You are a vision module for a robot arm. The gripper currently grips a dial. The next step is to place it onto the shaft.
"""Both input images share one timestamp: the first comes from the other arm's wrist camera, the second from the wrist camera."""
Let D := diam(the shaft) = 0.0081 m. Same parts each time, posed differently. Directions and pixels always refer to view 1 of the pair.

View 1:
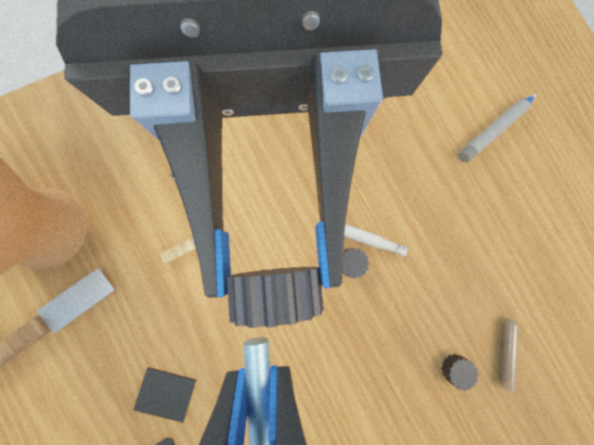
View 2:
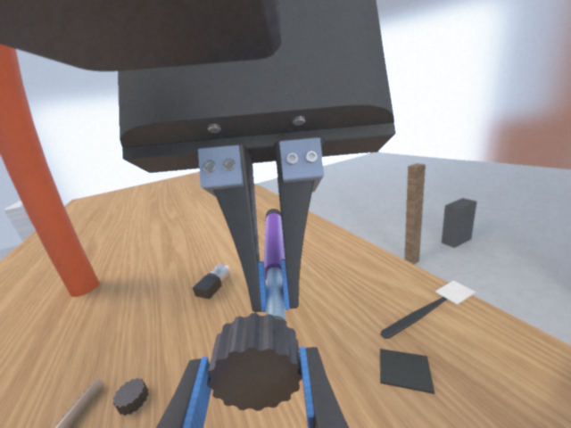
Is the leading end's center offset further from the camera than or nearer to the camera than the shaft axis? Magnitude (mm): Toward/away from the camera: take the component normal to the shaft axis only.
further, 0.7 mm
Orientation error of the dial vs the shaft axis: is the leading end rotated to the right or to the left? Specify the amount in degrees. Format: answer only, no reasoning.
0 degrees
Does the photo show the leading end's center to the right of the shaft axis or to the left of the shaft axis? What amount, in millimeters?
right, 7.4 mm
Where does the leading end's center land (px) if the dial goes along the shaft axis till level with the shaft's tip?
[279, 337]

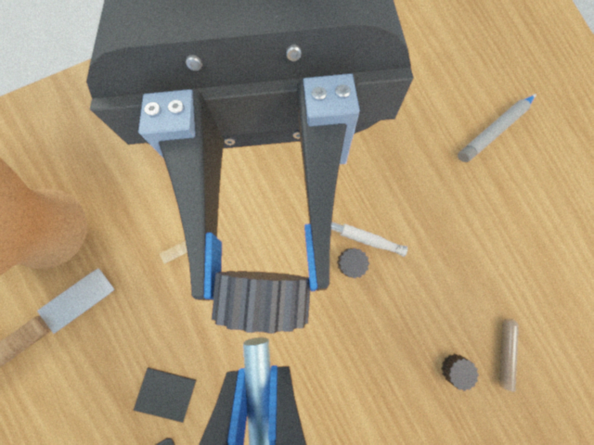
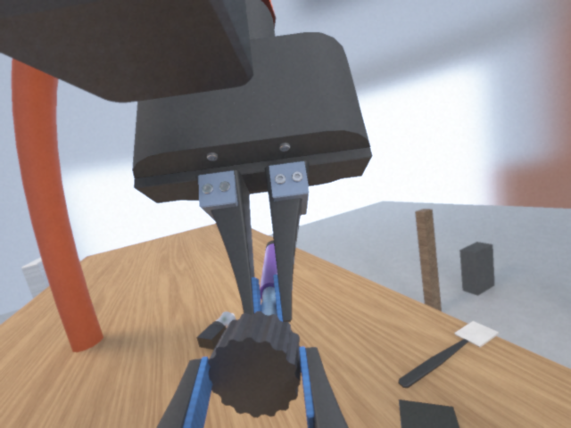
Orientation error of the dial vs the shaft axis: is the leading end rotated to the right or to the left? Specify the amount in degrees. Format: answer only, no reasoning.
left, 9 degrees
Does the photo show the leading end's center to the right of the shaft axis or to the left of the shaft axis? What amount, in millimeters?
right, 2.0 mm
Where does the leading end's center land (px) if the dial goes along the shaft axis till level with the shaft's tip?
[262, 340]

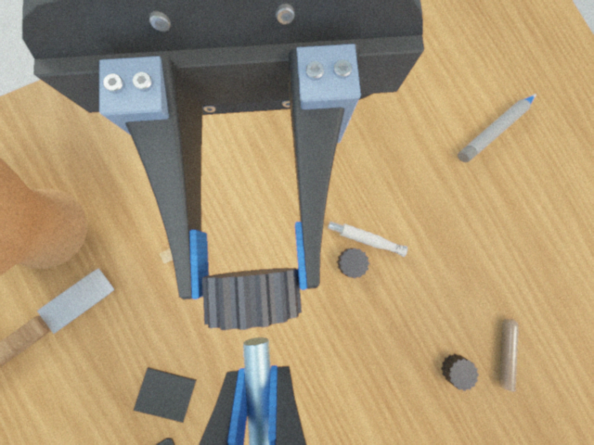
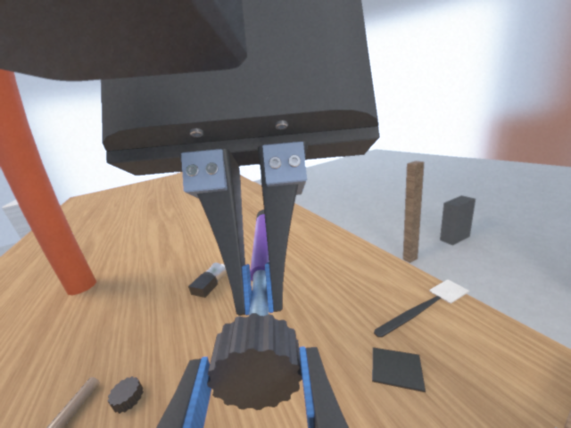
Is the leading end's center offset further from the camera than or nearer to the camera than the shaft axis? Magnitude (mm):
0.0 mm
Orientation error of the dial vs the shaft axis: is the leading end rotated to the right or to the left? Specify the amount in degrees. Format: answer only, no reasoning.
0 degrees
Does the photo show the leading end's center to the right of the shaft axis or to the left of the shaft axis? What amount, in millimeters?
0.0 mm
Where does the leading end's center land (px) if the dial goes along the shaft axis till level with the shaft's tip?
[256, 341]

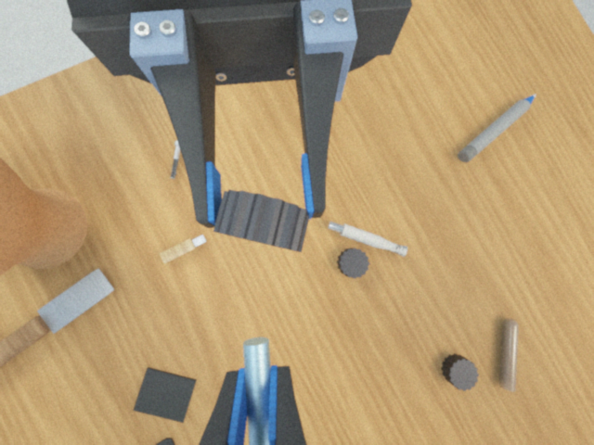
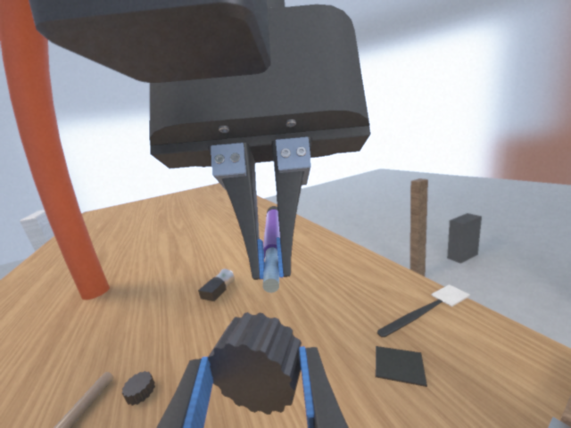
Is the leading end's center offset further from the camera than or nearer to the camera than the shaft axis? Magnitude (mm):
further, 3.4 mm
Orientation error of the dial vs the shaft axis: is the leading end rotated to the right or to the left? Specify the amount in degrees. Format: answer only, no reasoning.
left, 18 degrees
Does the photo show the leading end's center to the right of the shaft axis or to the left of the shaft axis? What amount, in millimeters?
right, 2.7 mm
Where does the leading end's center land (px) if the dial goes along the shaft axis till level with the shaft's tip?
[264, 336]

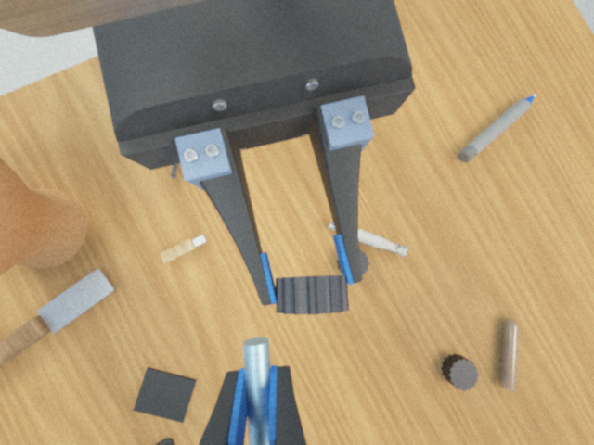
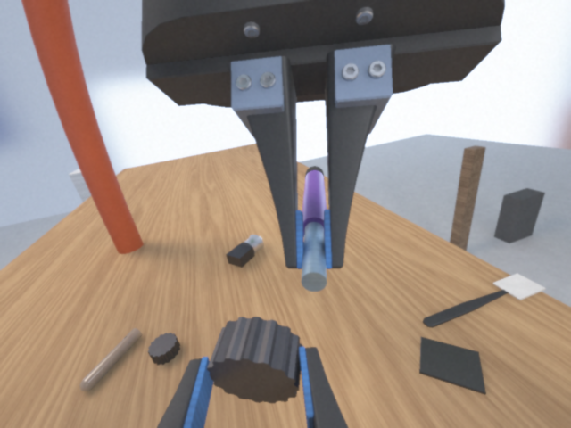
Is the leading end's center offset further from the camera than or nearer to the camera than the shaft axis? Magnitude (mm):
further, 26.1 mm
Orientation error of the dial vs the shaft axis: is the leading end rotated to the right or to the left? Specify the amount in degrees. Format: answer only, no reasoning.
left, 3 degrees
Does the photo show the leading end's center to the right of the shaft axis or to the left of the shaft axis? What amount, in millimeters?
right, 21.2 mm
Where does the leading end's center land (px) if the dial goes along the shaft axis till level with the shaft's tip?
[312, 315]

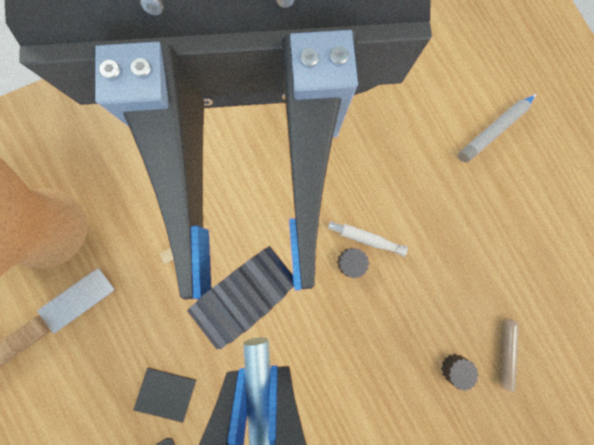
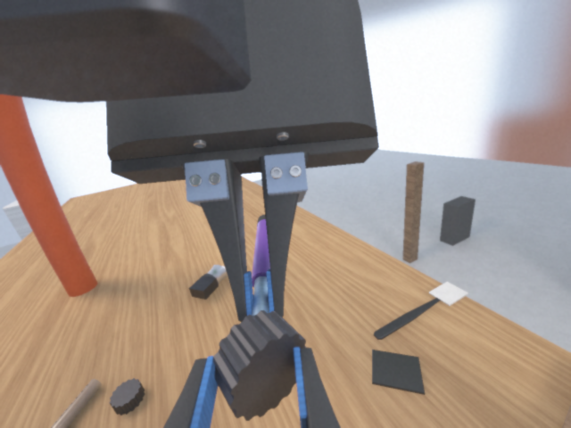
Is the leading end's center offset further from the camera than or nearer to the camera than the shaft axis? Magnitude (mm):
nearer, 4.5 mm
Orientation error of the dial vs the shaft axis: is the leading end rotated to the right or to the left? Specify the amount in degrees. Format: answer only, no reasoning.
right, 34 degrees
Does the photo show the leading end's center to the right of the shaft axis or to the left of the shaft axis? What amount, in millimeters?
right, 1.4 mm
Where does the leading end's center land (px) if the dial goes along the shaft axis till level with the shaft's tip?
[260, 345]
